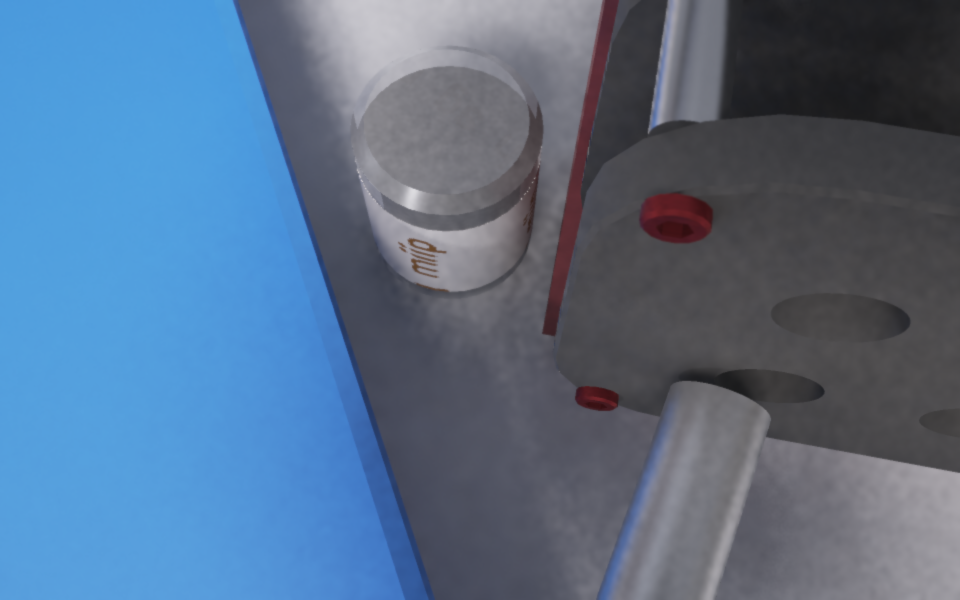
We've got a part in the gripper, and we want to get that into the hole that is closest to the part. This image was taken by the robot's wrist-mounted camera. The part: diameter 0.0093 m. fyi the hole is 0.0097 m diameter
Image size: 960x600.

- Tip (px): (719, 404)
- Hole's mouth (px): (768, 386)
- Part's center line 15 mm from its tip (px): (667, 561)
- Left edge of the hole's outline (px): (714, 380)
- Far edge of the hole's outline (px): (766, 401)
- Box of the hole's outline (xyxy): [714, 369, 824, 403]
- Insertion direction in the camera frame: [0.19, -0.92, 0.34]
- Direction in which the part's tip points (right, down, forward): [0.38, -0.86, 0.33]
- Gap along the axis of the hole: 2.4 mm
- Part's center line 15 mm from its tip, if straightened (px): (701, 571)
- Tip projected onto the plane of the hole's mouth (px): (722, 379)
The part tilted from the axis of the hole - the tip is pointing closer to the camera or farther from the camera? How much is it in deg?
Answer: Farther, 3 degrees
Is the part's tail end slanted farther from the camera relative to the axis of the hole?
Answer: No
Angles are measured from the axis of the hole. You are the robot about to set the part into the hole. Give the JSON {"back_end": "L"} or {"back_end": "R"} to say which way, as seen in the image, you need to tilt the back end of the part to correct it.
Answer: {"back_end": "R"}
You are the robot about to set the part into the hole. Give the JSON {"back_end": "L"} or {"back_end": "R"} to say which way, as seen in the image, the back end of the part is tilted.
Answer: {"back_end": "L"}
